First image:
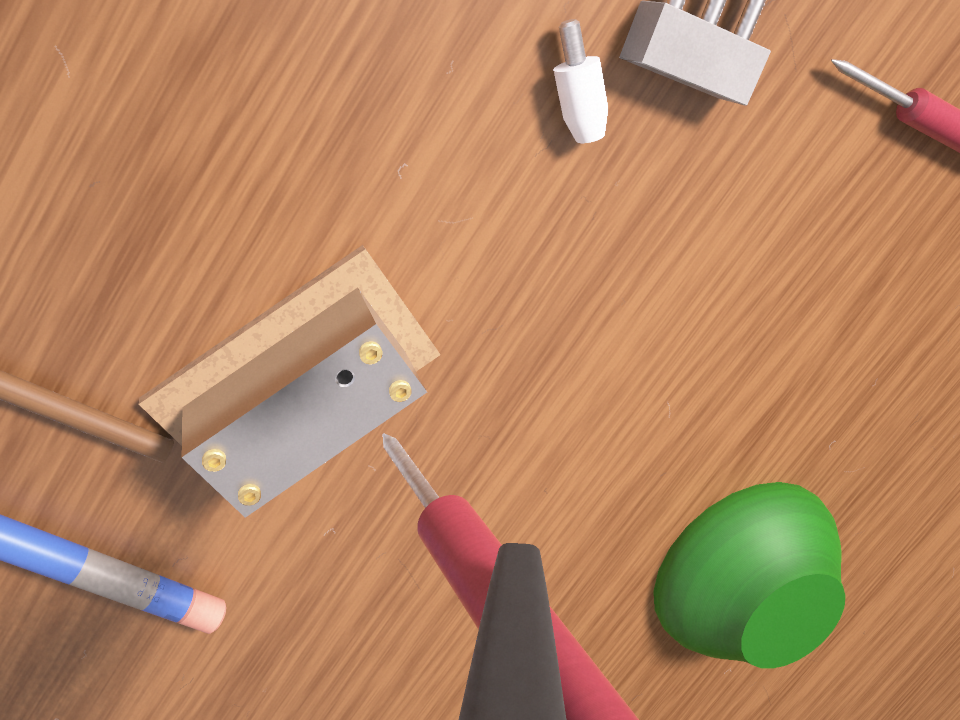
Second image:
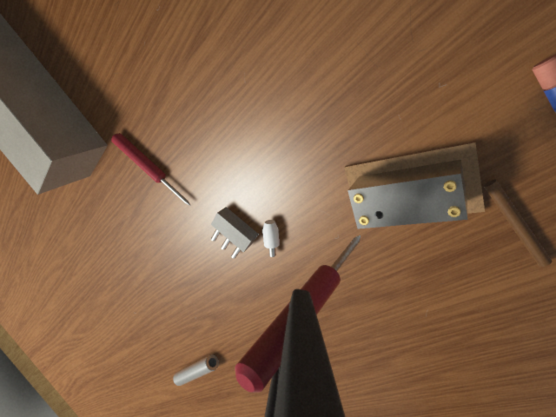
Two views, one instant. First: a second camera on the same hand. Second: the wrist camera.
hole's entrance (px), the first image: (345, 378)
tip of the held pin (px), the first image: (383, 434)
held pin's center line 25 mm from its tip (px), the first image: (421, 488)
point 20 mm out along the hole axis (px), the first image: (359, 416)
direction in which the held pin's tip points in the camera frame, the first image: [-0.41, -0.35, 0.85]
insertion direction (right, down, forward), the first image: [-0.31, -0.42, 0.85]
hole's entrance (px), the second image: (379, 214)
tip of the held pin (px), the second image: (360, 235)
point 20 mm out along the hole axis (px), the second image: (371, 230)
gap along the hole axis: 29 mm
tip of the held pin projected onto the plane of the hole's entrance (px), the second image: (372, 212)
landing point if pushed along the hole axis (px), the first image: (359, 376)
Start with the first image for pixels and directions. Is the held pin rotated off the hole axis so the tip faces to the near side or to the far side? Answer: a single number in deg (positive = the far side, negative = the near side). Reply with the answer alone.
2
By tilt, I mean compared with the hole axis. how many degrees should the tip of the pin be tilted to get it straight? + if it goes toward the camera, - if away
+2°
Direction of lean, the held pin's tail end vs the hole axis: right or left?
right
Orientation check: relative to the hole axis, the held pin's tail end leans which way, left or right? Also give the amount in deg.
right, 7 degrees
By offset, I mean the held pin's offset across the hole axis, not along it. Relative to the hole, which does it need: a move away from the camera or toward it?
toward
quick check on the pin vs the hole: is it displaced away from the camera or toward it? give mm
away from the camera, 1 mm
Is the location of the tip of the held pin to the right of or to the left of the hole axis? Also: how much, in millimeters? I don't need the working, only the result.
right, 4 mm
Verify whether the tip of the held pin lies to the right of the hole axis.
yes
